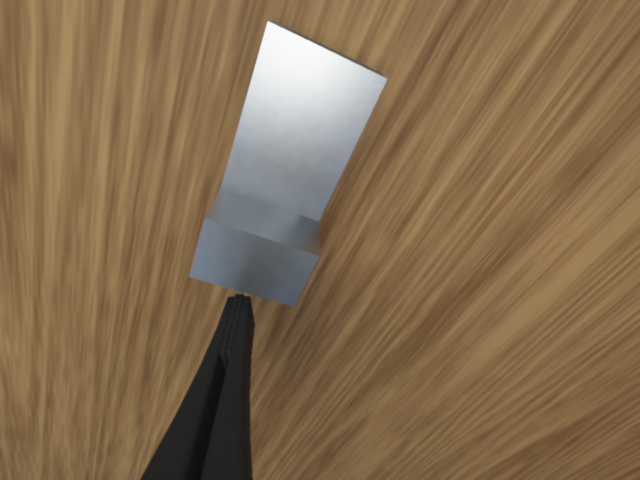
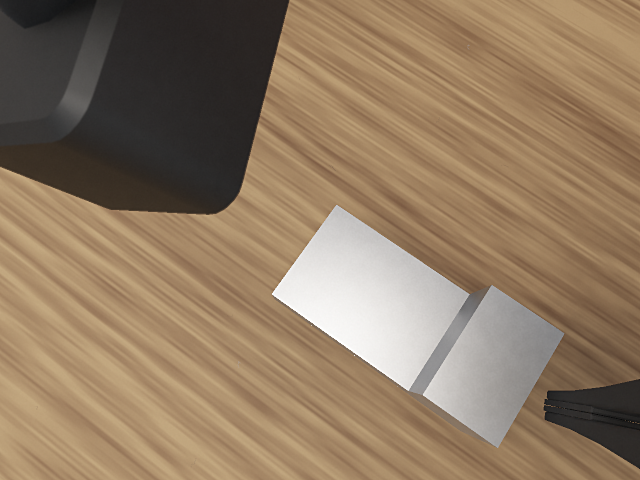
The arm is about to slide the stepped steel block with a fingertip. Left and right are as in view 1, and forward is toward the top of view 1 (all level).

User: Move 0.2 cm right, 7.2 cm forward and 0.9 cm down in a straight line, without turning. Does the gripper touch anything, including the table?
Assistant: Yes.
